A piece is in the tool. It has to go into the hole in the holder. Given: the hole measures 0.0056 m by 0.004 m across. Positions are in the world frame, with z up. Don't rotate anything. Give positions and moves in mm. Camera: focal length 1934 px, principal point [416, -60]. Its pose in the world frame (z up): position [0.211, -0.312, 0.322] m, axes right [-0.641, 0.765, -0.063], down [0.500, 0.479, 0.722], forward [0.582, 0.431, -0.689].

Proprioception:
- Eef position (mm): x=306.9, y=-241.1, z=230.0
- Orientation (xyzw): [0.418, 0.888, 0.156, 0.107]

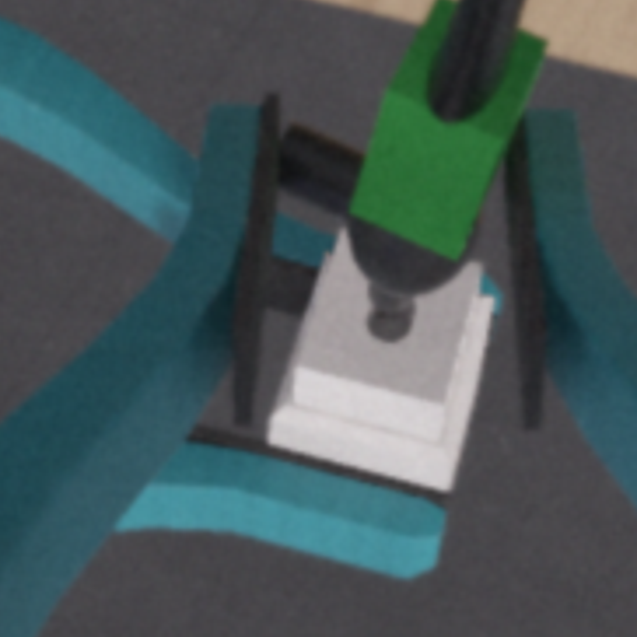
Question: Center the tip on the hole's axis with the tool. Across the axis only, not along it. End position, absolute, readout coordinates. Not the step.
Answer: x=306.7, y=-240.8, z=228.1

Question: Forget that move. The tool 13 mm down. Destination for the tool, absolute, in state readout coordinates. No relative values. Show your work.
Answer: Now at x=306.9, y=-241.1, z=230.0
Move by x=0.0, y=0.0, z=-13.0
x: 306.9 + 0.0 = 306.9
y: -241.1 + 0.0 = -241.1
z: 230.0 - 13.0 = 217.0
Answer: x=306.9, y=-241.1, z=217.0
